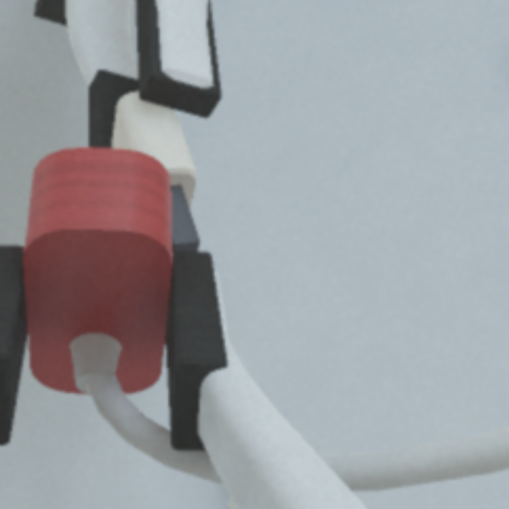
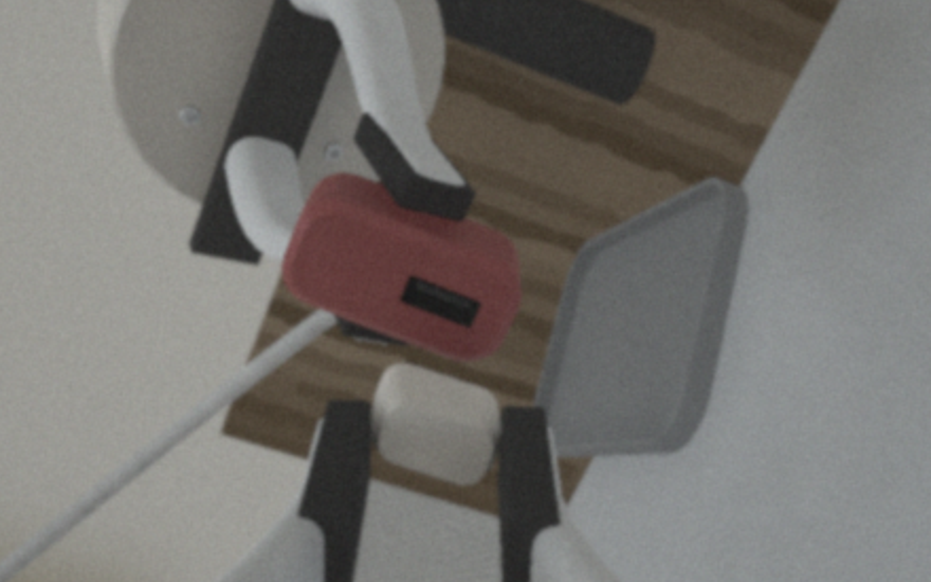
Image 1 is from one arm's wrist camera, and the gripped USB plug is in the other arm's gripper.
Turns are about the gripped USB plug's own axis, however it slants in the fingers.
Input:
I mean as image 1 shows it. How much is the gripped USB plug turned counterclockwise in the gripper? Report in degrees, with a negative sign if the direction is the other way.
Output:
17
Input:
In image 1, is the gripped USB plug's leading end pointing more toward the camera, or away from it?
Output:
Toward
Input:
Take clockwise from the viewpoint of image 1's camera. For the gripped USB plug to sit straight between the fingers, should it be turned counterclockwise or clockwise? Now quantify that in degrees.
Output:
Clockwise, 17°
